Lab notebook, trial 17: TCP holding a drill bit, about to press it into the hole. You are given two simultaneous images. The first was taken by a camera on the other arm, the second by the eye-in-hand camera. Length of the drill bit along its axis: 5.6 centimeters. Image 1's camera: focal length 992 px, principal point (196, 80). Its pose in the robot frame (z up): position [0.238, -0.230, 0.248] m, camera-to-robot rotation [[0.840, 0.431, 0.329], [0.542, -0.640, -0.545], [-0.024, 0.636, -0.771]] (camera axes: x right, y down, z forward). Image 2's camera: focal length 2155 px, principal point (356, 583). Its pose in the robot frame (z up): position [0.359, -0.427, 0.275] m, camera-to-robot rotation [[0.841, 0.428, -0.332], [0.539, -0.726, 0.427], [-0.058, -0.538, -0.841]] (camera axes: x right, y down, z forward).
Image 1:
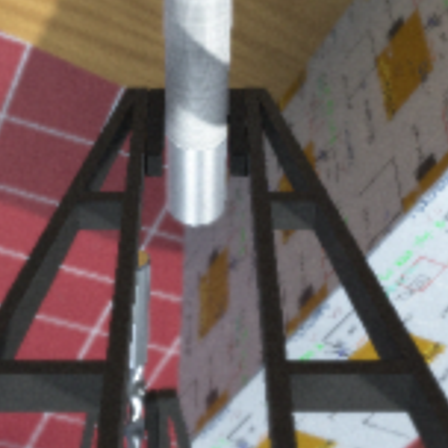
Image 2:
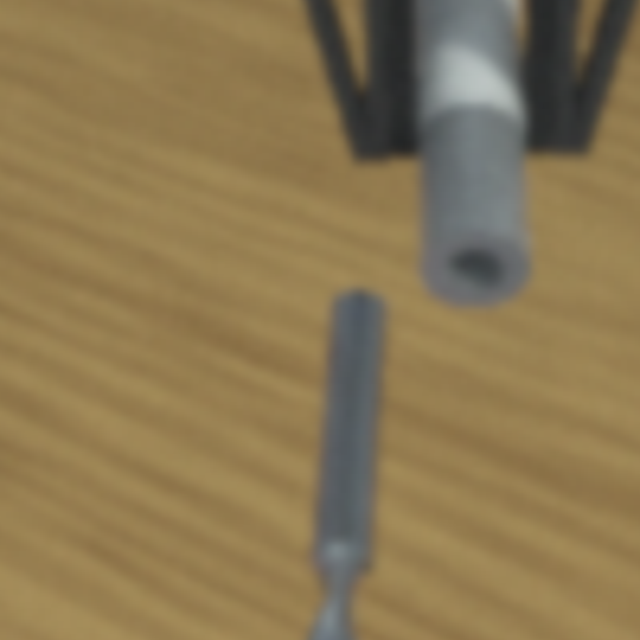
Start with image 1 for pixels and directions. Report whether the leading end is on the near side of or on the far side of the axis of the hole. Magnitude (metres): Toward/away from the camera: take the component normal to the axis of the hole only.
Near side, 0.004 m
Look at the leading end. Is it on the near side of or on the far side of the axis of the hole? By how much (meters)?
Near side, 0.004 m
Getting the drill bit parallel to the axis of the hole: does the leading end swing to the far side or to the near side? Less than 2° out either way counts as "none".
none
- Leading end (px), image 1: (136, 258)
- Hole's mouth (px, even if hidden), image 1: (195, 204)
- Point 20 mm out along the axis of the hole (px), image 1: (194, 289)
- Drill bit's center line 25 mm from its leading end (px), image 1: (134, 358)
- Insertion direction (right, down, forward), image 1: [0.01, -0.80, -0.61]
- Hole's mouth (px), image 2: (475, 270)
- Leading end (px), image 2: (359, 305)
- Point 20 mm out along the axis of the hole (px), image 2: (482, 464)
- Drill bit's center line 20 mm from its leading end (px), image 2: (345, 508)
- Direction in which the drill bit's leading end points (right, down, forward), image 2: [0.05, -0.81, 0.58]
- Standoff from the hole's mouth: 0.008 m
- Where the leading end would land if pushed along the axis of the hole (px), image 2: (360, 234)
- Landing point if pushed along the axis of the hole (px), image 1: (135, 224)
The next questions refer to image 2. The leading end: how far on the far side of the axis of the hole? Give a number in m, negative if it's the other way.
-0.004
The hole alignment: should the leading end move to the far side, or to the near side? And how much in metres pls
Far side, 0.004 m
